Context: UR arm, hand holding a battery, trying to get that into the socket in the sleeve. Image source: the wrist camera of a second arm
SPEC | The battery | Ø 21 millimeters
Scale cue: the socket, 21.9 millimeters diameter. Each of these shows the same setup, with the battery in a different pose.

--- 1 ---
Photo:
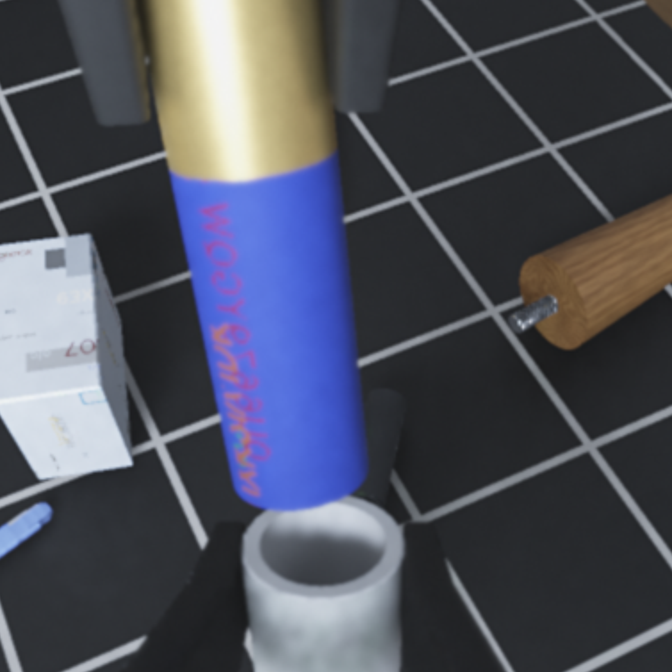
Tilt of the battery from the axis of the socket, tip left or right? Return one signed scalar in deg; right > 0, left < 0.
5
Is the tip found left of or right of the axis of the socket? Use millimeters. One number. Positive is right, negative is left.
-3.0
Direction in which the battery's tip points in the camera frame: [0.09, 0.81, 0.58]

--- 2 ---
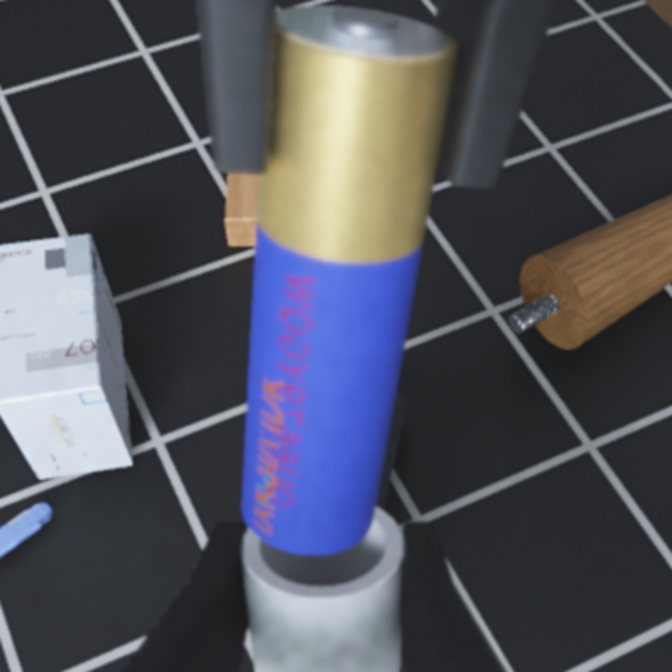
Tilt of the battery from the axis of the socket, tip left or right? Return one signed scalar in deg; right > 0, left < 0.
-7
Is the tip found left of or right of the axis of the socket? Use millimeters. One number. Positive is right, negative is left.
-2.2
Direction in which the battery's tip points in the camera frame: [-0.13, 0.75, 0.65]

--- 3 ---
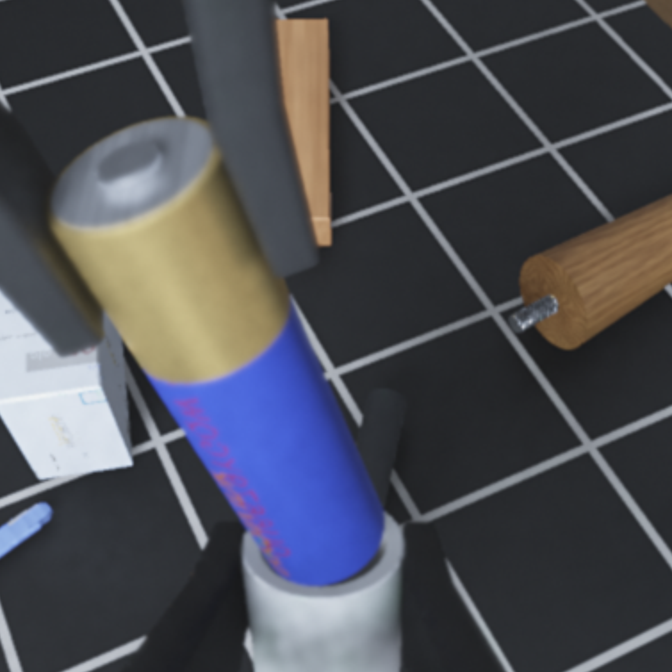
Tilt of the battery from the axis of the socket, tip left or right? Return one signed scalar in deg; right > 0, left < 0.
16
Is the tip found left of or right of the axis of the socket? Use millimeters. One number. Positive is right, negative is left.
0.4
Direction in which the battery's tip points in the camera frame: [0.27, 0.58, 0.77]

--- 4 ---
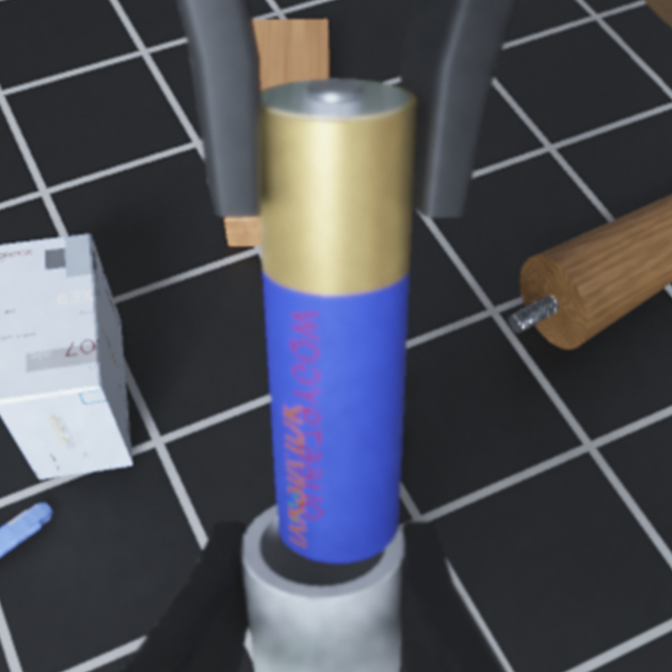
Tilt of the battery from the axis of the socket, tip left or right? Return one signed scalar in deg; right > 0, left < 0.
-1
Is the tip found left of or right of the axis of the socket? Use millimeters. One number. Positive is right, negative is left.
2.8
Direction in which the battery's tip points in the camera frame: [-0.01, 0.79, 0.61]

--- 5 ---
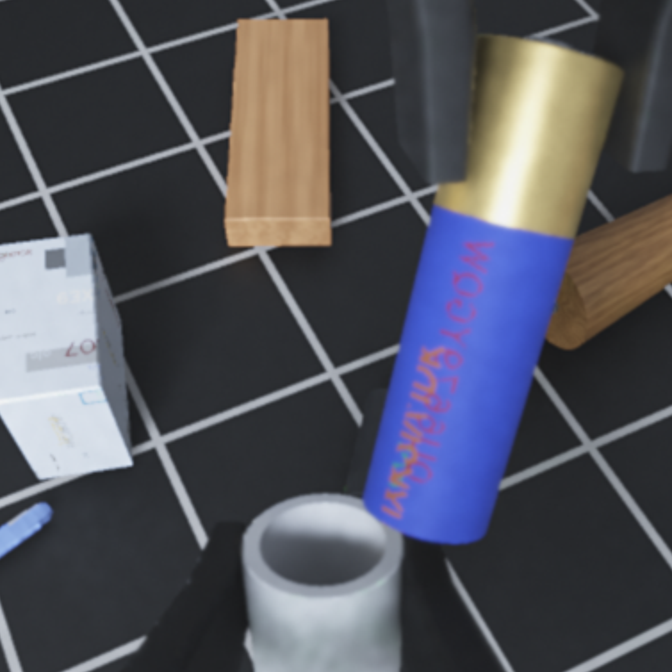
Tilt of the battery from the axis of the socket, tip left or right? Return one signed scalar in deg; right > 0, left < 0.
-12
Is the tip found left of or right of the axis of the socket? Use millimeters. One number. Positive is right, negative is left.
17.0
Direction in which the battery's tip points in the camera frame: [-0.22, 0.90, 0.37]
